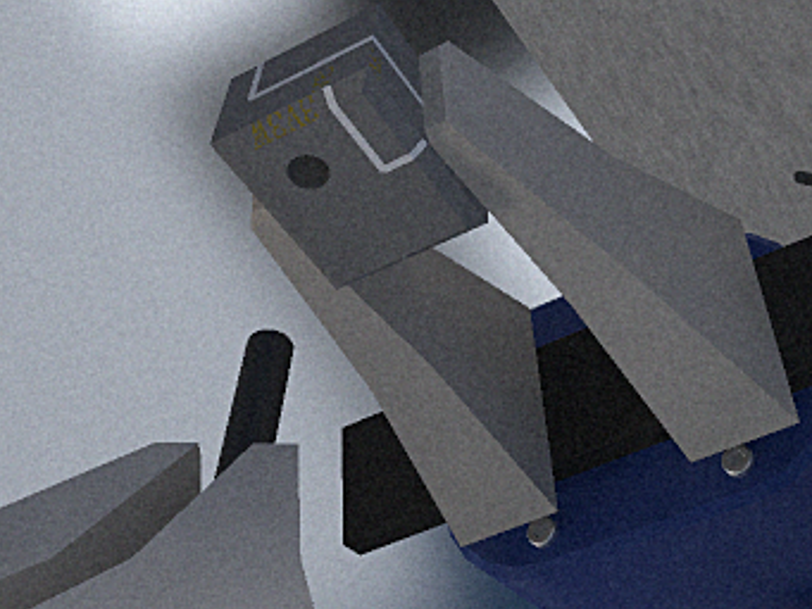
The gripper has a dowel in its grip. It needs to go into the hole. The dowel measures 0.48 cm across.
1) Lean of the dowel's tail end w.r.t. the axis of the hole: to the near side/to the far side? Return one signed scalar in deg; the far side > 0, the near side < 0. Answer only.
0.0
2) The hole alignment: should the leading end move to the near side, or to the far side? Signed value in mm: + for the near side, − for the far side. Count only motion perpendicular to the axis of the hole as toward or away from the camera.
0.0
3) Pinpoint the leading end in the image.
(270, 346)
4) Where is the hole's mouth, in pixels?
(308, 172)
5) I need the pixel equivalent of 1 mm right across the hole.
8.4
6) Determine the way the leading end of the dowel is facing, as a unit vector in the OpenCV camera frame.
[0.01, -0.55, 0.84]
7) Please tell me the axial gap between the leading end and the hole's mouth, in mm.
29.0
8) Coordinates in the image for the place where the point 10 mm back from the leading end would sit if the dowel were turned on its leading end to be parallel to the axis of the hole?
(253, 421)
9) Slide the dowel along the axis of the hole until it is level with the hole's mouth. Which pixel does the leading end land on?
(308, 172)
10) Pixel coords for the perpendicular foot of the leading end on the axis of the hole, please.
(270, 346)
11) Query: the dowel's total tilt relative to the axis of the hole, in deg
0.0
